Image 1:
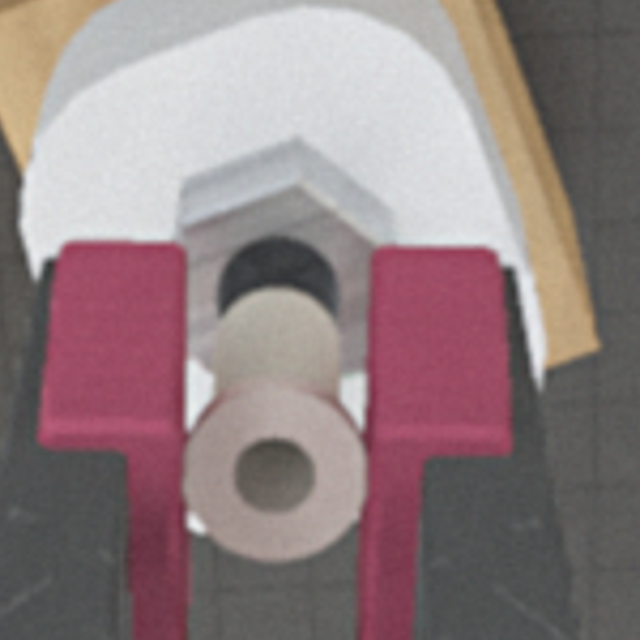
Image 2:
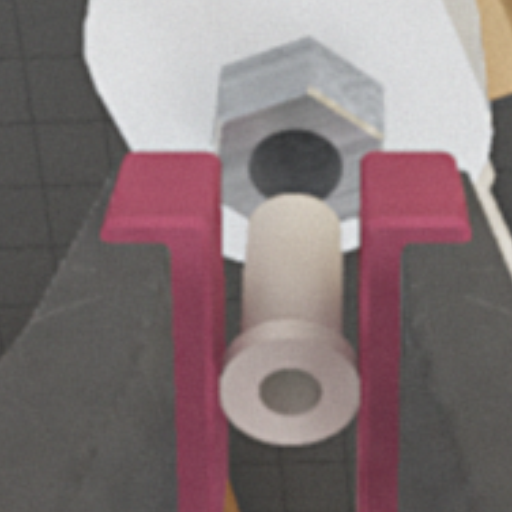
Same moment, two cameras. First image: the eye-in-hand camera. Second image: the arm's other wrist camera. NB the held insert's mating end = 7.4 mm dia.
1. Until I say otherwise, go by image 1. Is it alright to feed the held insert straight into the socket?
Yes. It's lined up and straight, so guide it straight in.

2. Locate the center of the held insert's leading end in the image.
x=277, y=348

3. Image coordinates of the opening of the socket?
x=278, y=296

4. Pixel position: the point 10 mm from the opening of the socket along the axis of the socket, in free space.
x=276, y=356

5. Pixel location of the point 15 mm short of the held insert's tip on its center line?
x=275, y=448

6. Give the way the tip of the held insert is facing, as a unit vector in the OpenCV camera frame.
[0.03, -0.44, 0.90]

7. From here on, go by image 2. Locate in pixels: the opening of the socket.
x=295, y=168

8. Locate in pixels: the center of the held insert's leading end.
x=294, y=233

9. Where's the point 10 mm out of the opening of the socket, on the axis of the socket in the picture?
x=293, y=242

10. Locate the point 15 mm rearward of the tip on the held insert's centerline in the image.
x=291, y=357

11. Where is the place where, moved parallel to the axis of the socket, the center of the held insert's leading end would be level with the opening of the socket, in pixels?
x=295, y=168

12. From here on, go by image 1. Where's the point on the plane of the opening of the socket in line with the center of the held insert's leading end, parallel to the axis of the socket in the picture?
x=278, y=296

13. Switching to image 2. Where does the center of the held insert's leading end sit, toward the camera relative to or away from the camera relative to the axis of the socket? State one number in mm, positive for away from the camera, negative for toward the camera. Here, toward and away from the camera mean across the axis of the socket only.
0.0
